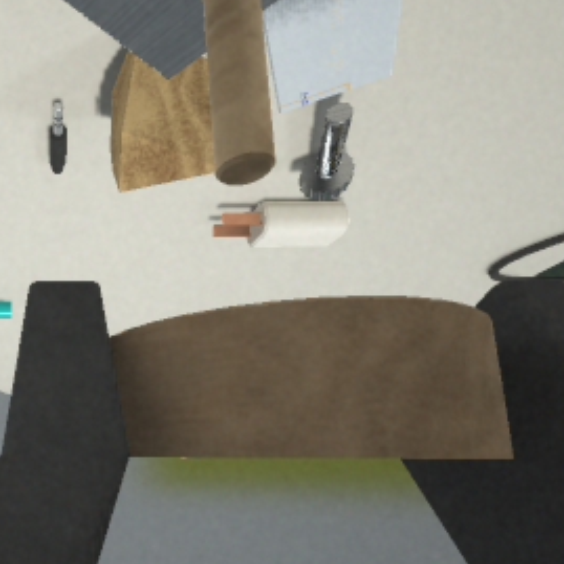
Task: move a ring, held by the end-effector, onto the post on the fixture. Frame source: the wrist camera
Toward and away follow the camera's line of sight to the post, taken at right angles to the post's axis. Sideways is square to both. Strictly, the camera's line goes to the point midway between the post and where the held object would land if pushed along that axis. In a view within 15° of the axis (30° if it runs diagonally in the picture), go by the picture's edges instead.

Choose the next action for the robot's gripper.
It's lined up and straight, so guide it straight on.
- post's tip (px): (245, 173)
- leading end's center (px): (257, 350)
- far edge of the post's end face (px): (246, 184)
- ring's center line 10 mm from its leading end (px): (265, 447)
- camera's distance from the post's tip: 6.2 cm
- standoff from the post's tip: 19.7 mm
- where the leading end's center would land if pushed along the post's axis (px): (243, 175)
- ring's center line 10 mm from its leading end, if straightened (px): (265, 447)
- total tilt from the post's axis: 0.3 deg
